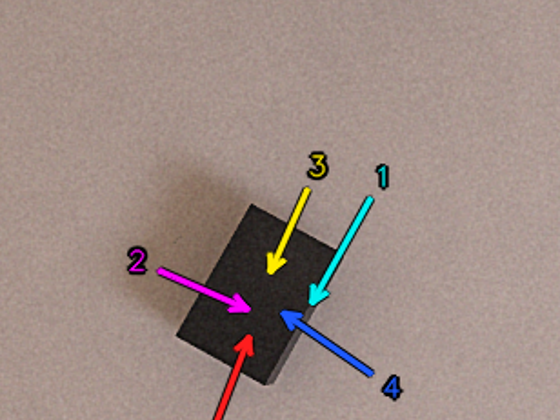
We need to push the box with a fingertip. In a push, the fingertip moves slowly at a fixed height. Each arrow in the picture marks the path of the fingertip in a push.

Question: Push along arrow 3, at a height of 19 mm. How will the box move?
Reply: It slides along with almost no turn.

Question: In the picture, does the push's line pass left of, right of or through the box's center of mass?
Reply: Through it

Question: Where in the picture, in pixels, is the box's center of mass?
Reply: (262, 295)

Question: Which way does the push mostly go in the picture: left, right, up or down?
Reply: down
